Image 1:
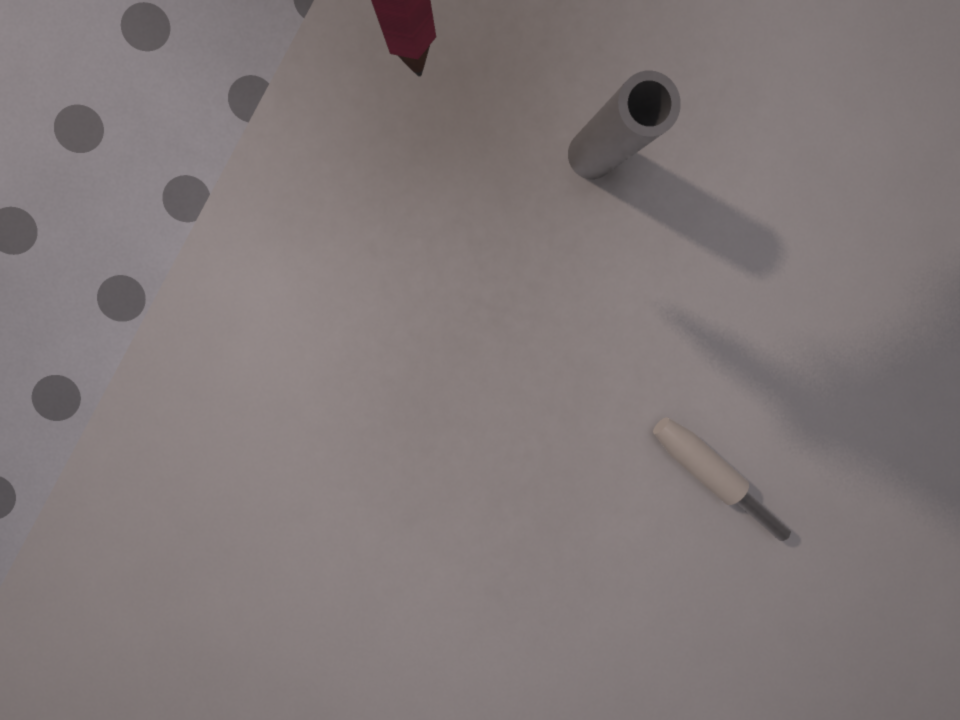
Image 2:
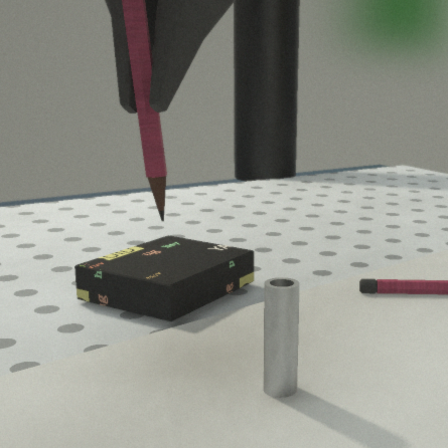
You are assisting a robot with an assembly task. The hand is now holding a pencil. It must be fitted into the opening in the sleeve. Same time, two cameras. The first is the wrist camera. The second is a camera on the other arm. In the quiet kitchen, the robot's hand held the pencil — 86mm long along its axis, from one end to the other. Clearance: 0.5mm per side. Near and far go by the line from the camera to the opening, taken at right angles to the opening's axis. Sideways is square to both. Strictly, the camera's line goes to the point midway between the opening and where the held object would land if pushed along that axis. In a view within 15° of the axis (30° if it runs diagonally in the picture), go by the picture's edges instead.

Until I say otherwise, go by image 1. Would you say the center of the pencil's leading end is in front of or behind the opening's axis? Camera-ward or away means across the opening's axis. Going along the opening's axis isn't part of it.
in front
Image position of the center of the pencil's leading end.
(419, 74)
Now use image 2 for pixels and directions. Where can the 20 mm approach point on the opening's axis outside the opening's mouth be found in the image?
(282, 225)
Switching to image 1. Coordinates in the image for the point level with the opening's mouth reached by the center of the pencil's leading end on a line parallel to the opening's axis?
(418, 109)
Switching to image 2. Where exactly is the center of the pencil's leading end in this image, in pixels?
(162, 221)
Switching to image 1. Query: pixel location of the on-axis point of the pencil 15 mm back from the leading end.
(408, 33)
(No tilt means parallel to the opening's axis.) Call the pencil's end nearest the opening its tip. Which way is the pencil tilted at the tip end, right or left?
Right
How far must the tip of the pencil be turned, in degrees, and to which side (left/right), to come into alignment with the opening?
4.8 degrees, left
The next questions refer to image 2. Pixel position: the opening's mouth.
(282, 283)
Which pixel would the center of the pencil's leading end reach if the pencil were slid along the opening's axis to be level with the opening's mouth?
(164, 270)
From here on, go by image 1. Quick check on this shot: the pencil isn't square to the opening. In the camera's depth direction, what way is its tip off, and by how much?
Away from the camera, 3.3°
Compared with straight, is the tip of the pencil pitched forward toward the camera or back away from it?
The tip is pitched back away from the camera.
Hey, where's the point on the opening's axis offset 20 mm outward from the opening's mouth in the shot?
(695, 63)
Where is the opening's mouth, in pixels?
(649, 103)
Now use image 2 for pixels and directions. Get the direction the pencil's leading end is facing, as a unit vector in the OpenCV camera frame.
[0.06, 0.96, 0.28]
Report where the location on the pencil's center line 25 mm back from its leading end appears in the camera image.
(153, 147)
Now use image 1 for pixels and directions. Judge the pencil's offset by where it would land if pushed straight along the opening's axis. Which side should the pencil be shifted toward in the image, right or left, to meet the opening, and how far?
Right, 35.2 mm
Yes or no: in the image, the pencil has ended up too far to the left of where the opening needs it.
Yes
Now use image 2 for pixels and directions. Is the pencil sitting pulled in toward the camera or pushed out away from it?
Pushed out away from the camera, 15.5 mm.
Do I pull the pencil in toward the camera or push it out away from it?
Pull it in toward the camera, 15.5 mm.
